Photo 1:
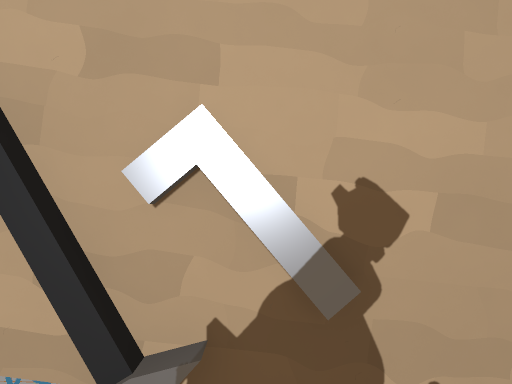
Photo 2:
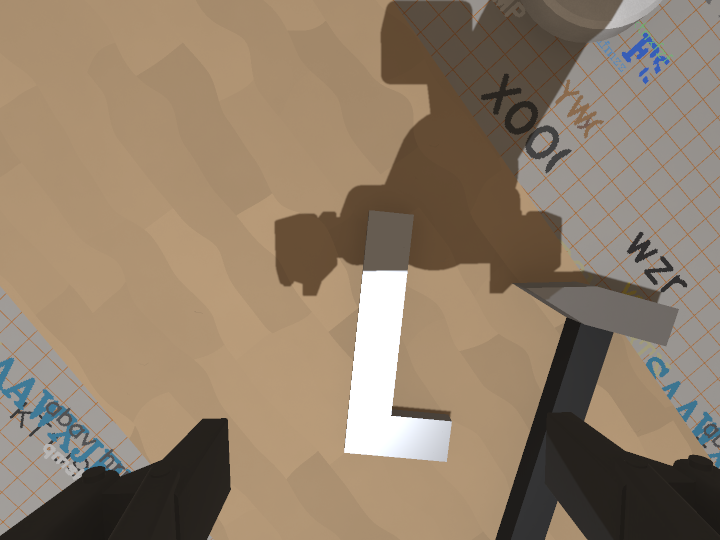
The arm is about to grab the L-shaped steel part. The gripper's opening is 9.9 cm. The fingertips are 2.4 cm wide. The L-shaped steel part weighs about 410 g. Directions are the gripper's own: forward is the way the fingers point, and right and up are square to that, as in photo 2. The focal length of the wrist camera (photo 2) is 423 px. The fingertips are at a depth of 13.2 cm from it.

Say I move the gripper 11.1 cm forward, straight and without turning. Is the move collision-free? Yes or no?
Yes
